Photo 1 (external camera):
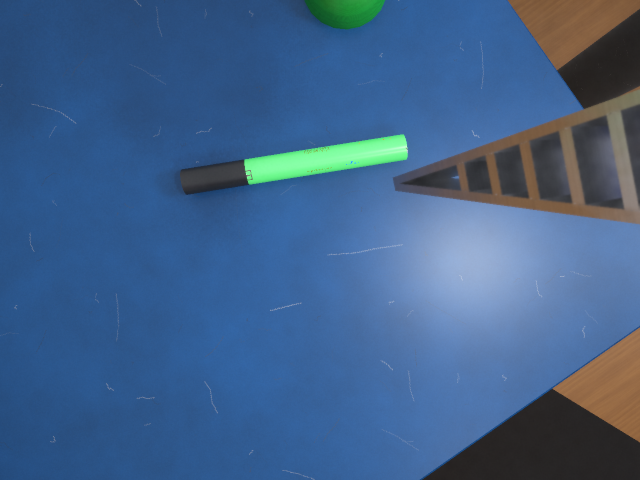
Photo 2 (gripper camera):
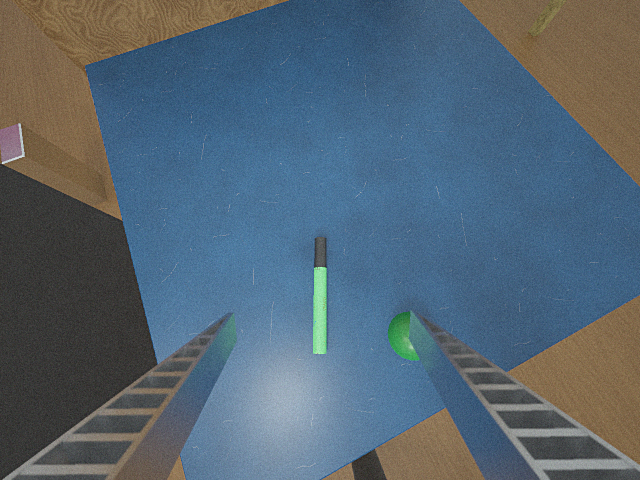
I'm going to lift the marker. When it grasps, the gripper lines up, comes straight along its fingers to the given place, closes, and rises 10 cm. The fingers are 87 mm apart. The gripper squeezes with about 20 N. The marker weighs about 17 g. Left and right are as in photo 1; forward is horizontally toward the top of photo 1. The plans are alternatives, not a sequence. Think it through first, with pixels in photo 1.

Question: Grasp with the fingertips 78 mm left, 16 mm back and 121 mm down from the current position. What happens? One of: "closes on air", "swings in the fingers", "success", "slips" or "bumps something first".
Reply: Open fingertips: [177, 73] and [208, 245]
Their height above the table: 69 mm
Way in: clear.
Between the pads: nothing. They close 56 mm short of it.
Answer: closes on air

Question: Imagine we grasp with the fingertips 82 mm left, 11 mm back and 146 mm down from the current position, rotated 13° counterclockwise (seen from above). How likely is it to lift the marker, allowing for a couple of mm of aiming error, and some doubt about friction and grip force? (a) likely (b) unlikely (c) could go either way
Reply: Open fingertips: [168, 85] and [229, 231]
Their height above the table: 44 mm
Way in: clear.
Between the pads: nothing. They close 28 mm short of it.
Answer: b
